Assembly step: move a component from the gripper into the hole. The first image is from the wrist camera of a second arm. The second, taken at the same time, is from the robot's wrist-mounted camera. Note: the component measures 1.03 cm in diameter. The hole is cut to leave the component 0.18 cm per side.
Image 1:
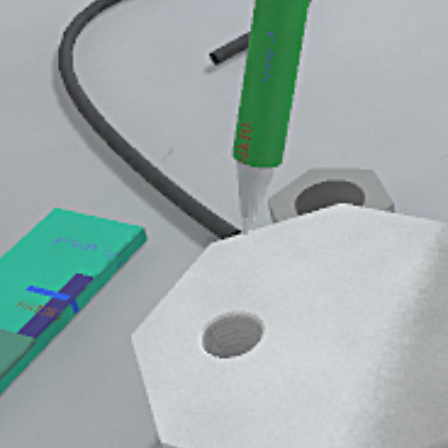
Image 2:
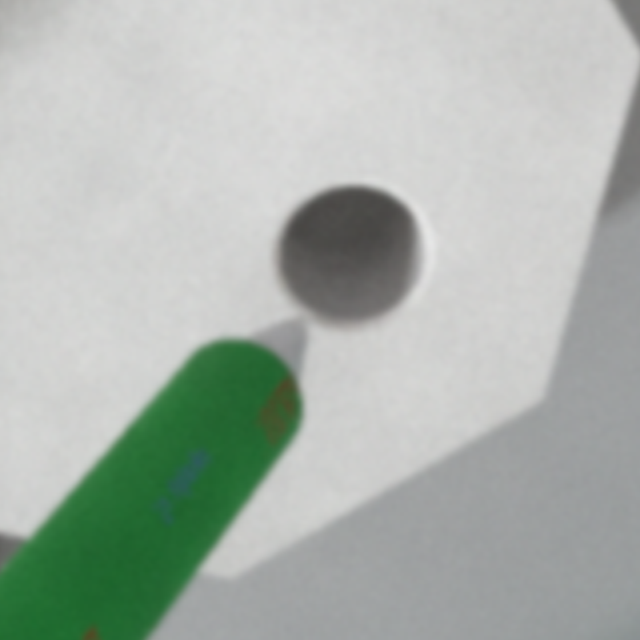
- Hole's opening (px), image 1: [231, 334]
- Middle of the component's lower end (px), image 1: [245, 234]
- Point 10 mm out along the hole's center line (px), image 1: [222, 301]
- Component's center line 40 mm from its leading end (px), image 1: [273, 54]
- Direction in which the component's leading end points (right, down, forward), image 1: [-0.20, 0.90, 0.39]
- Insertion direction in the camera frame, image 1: [0.10, 0.80, 0.59]
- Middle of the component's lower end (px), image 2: [305, 318]
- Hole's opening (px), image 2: [353, 256]
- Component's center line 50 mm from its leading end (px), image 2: [89, 587]
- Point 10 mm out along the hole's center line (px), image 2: [364, 293]
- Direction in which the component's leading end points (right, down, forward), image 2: [0.36, -0.30, 0.88]
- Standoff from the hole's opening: 28 mm
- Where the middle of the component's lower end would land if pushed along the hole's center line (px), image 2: [280, 211]
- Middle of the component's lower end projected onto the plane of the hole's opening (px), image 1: [267, 331]
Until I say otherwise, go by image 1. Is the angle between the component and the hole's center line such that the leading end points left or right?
Left
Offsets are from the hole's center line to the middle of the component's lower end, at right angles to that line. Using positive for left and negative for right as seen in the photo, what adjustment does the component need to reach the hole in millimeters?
+8 mm
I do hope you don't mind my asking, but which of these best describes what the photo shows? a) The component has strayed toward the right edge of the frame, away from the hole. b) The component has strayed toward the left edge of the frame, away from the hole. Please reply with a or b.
a
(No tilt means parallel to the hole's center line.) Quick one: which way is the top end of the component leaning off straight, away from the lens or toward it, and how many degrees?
Away from the lens, 8°
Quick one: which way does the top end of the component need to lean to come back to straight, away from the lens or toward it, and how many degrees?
Toward the lens, 8°
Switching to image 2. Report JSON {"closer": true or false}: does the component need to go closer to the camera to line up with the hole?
{"closer": false}
